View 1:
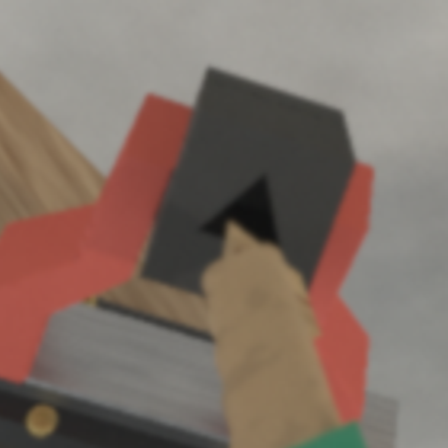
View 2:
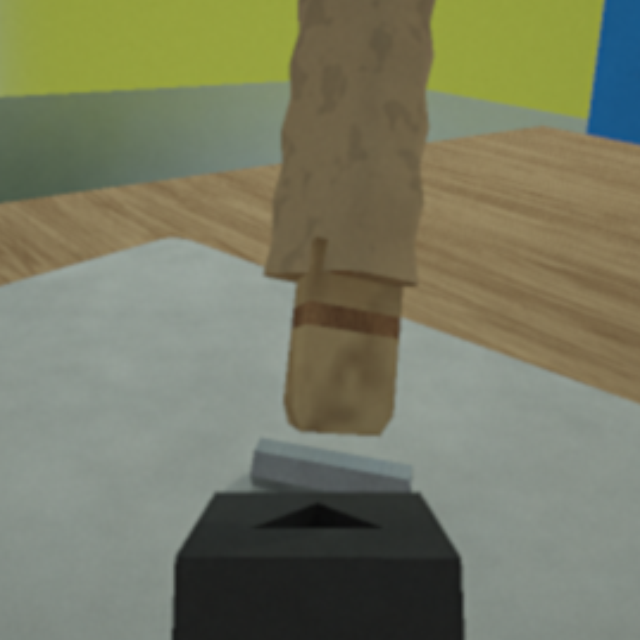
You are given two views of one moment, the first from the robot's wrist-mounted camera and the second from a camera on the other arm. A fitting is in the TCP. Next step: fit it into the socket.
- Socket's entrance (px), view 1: (248, 220)
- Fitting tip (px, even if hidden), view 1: (245, 262)
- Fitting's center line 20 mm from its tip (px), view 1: (266, 342)
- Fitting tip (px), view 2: (322, 430)
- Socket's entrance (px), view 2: (317, 519)
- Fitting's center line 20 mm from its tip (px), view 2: (343, 221)
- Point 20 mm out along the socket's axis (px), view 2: (316, 302)
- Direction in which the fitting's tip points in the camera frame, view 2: [-0.11, 0.95, -0.29]
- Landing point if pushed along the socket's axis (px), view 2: (323, 524)
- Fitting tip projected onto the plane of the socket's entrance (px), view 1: (246, 235)

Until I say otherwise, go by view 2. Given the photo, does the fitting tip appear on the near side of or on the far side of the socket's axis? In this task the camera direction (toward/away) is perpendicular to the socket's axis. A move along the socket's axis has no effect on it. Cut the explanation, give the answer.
Near side

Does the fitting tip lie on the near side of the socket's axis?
Yes

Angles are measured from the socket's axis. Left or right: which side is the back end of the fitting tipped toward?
Right

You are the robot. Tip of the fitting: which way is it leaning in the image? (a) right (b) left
b

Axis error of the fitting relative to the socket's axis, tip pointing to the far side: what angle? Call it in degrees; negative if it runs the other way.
-3

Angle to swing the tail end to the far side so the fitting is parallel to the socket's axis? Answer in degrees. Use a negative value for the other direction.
-3

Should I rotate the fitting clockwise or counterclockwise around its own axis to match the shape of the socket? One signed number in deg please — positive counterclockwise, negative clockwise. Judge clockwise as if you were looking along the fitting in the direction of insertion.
-39
